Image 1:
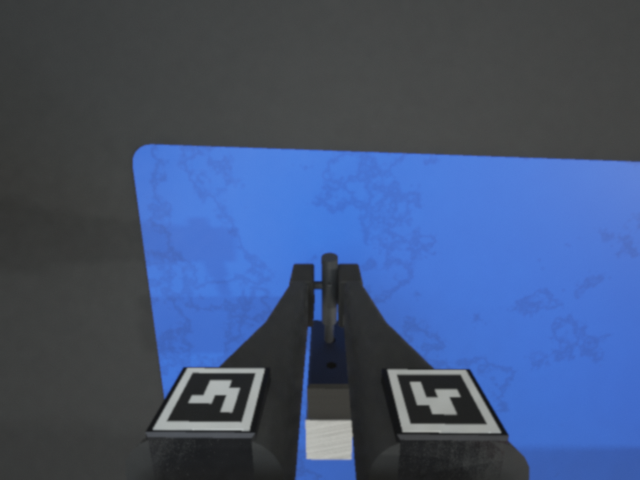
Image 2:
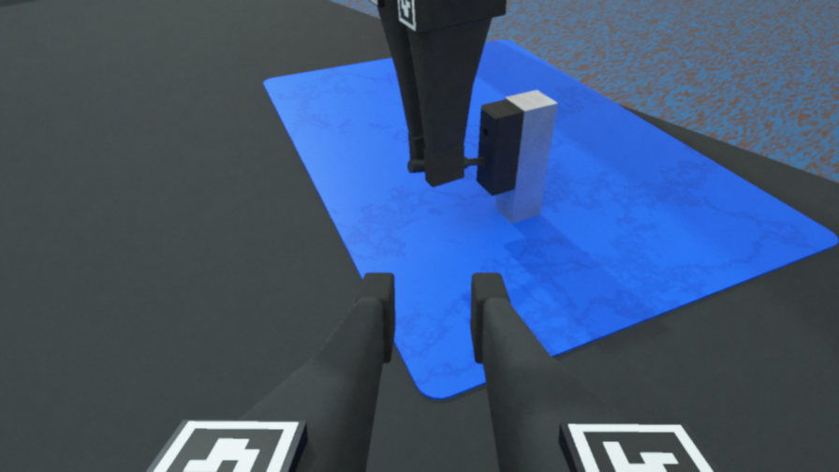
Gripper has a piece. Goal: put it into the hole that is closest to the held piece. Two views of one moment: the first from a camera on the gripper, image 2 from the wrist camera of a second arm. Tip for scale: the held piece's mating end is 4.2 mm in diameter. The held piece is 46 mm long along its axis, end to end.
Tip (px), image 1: (329, 339)
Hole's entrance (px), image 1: (330, 339)
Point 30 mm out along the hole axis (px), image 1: (331, 281)
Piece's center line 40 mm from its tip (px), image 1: (329, 268)
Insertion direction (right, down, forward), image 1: [0.00, 0.94, 0.34]
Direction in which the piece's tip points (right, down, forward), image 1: [0.01, 0.86, 0.51]
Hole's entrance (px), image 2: (483, 161)
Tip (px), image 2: (483, 161)
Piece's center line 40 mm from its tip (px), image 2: (419, 166)
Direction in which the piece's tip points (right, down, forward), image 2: [0.89, -0.13, 0.45]
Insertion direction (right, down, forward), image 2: [0.90, -0.28, 0.33]
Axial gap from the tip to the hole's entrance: 0.5 mm
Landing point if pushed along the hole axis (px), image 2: (484, 160)
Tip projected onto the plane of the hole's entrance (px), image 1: (329, 340)
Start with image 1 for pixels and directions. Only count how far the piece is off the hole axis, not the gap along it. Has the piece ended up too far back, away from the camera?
No
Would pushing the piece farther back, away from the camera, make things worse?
No
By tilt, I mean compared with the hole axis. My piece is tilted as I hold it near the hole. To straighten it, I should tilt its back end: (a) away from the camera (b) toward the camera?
a
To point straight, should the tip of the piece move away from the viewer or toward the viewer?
toward
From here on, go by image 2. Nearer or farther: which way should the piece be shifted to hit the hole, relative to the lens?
Farther
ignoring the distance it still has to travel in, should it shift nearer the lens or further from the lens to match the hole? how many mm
further from the lens, 1.3 mm
